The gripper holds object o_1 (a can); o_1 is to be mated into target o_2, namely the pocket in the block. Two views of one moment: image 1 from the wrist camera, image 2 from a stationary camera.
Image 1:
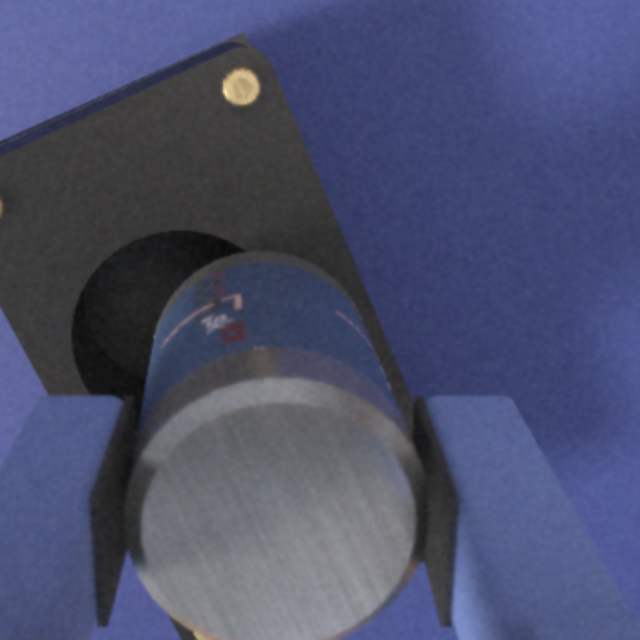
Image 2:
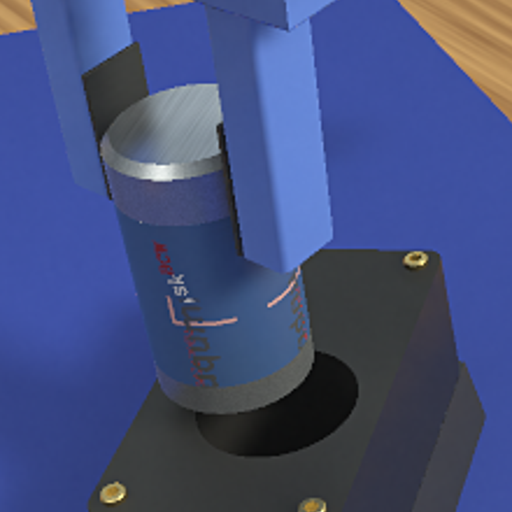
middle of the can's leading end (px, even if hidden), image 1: (260, 351)
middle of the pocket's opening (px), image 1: (181, 338)
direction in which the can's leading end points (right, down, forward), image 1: [-0.05, -0.35, 0.94]
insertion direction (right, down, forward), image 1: [-0.10, -0.32, 0.94]
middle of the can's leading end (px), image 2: (237, 369)
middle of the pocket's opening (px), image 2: (276, 401)
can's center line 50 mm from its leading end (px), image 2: (195, 169)
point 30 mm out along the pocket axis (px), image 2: (245, 286)
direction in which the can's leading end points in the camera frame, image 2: [0.16, 0.75, 0.64]
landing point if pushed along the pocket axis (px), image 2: (239, 379)
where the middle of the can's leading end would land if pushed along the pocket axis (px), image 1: (258, 346)

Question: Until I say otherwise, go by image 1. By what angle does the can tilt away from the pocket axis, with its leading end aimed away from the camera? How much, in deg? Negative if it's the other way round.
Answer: -2

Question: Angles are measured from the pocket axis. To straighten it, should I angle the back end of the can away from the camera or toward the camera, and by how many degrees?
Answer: Toward the camera, 2 degrees

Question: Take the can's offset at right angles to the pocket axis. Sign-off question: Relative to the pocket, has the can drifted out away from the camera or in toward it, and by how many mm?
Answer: Out away from the camera, 3.7 mm

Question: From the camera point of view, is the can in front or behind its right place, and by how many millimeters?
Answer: Behind, 3.7 mm

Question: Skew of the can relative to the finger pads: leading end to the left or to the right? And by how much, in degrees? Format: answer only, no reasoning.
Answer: left, 3 deg
